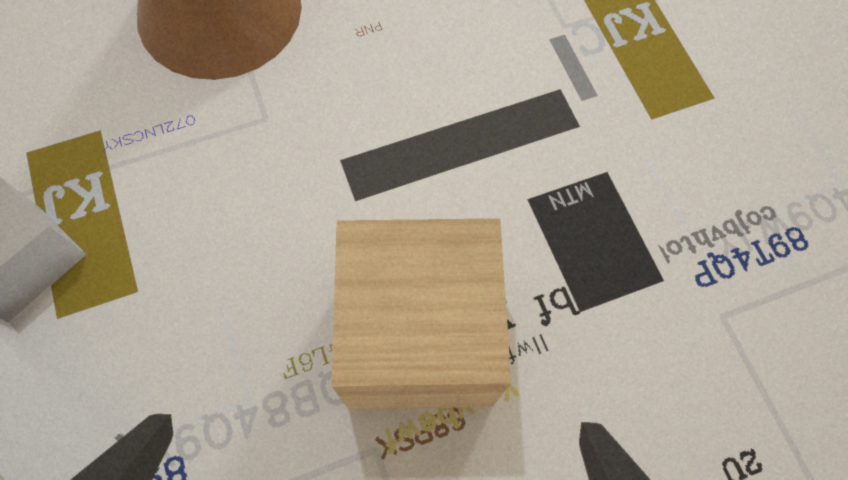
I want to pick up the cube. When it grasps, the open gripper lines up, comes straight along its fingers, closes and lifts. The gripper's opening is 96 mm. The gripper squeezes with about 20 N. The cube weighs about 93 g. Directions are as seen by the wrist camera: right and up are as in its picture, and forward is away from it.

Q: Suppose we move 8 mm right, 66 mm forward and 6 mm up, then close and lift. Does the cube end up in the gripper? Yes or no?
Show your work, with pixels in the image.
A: Open fingertips: (269, 351) and (558, 357)
Their height above the table: 34 mm
Way in: clear.
The fingers overlap it by 24 mm from their tips.
Width at the pads: 53 mm
Once gripped, the pads press on it head-on.
Weight: about 93 g
Center of mass: (419, 319)
The pads can hold that.
Answer: Yes

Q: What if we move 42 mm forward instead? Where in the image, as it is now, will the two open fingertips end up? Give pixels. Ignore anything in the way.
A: (224, 385) and (547, 392)
